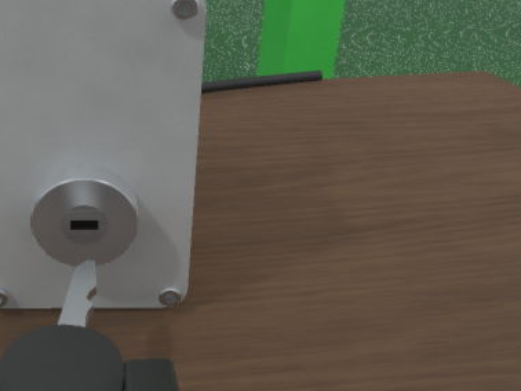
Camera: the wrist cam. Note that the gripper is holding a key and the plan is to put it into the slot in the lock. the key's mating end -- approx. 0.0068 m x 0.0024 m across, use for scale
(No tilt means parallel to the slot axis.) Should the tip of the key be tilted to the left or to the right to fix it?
The tip should be tilted to the left.
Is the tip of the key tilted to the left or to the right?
The tip is tilted to the right.
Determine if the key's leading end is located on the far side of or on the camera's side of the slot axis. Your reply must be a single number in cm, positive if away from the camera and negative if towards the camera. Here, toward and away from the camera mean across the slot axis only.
0.58
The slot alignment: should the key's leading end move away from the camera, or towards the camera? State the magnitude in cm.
0.58 cm towards
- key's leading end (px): x=91, y=264
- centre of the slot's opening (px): x=84, y=225
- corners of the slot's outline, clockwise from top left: x=70, y=220, x=98, y=220, x=98, y=229, x=70, y=230
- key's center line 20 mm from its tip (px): x=74, y=323
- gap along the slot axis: 0.85 cm
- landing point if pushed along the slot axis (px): x=91, y=242
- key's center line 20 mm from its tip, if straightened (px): x=90, y=324
